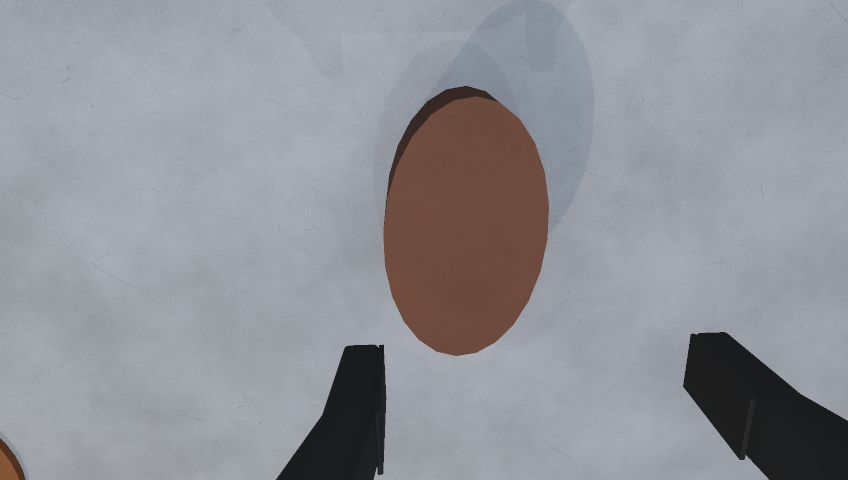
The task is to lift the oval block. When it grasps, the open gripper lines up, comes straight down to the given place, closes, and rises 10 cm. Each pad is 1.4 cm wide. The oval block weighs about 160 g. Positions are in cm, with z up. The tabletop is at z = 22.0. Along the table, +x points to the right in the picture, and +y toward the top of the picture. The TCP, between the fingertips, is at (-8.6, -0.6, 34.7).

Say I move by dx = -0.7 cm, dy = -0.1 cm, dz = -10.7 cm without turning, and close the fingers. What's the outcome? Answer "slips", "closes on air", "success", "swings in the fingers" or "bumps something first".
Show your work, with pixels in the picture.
Open fingertips: (373, 224) and (546, 219)
Their height above the table: 2.1 cm
Way in: clear.
The fingers overlap it by 1.6 cm from their tips.
Width at the pads: 6.0 cm
Once gripped, the pads press on it head-on.
Weight: about 160 g
Center of mass: (461, 220), 0.0 cm horizontally from the middle of where it's gripped
The pads can hold that.
Answer: success
